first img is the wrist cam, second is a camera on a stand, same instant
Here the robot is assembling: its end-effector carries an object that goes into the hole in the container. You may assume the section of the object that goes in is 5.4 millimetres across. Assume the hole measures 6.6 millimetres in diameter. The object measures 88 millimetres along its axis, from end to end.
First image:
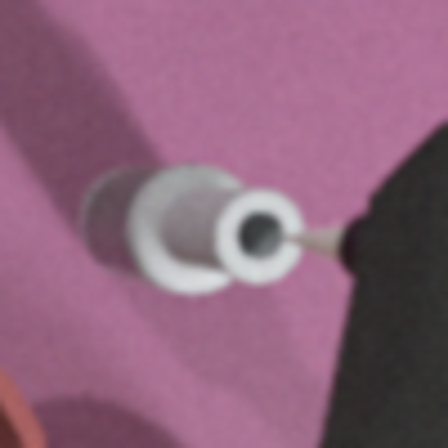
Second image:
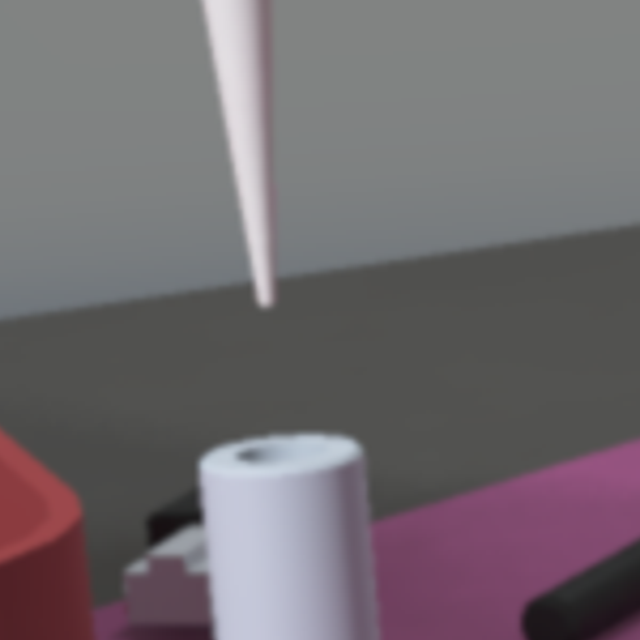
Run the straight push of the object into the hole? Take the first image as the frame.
Yes. It's lined up and straight, so slide it straight in.
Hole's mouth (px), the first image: (260, 235)
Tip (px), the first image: (289, 238)
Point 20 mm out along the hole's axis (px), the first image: (315, 241)
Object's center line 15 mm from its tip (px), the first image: (334, 243)
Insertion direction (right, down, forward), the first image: [-0.48, 0.07, 0.87]
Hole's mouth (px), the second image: (280, 452)
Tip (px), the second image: (267, 303)
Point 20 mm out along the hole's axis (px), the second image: (255, 173)
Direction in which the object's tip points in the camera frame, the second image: [0.08, 0.96, 0.26]
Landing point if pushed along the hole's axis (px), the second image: (281, 452)
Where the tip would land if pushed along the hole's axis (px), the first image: (260, 235)

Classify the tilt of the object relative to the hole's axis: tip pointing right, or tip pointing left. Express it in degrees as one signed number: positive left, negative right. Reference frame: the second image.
0
